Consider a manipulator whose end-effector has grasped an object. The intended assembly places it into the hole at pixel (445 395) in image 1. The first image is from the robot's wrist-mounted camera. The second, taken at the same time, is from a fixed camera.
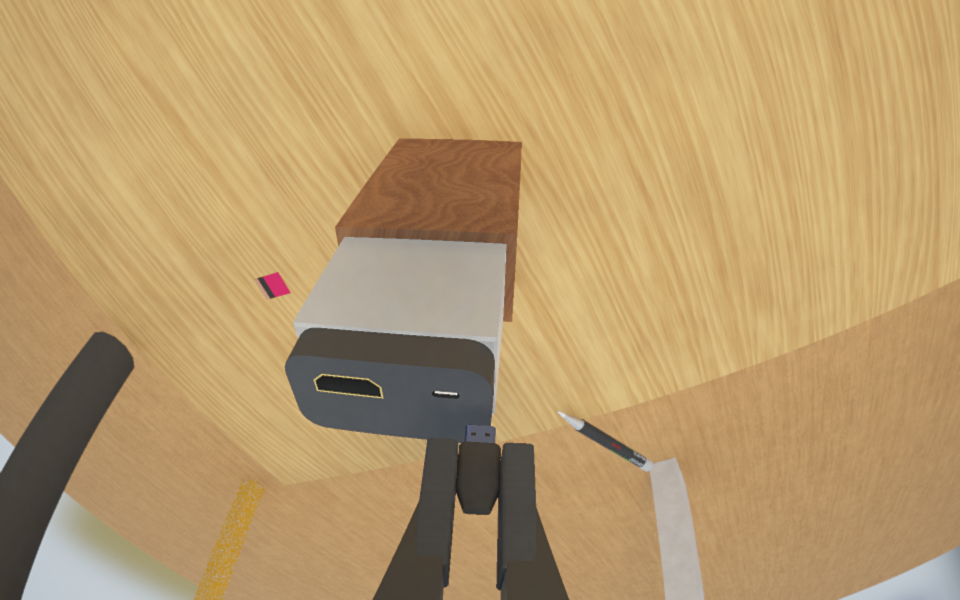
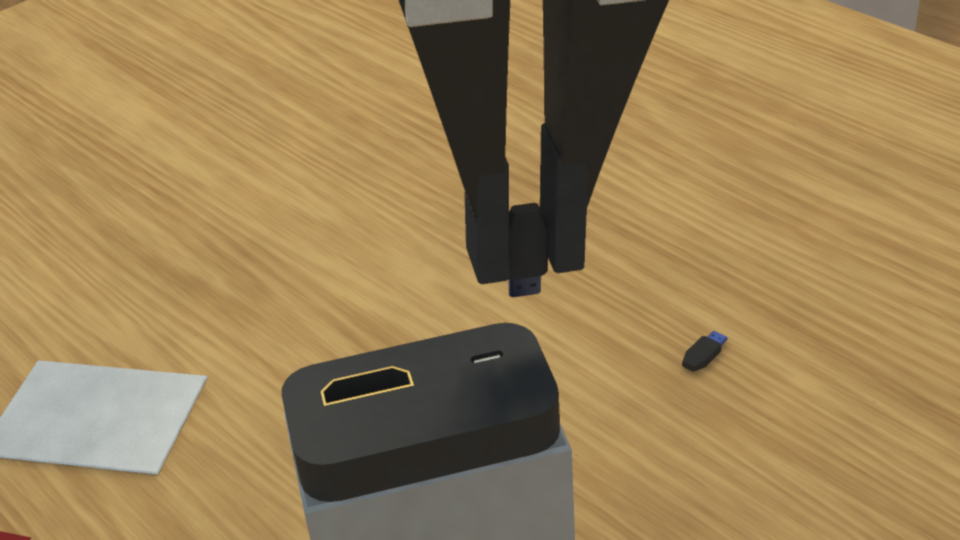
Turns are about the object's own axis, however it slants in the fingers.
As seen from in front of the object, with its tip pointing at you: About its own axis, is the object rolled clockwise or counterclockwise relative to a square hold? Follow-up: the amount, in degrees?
0°
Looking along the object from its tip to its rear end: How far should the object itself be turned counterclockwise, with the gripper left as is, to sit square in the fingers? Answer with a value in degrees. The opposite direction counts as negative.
0
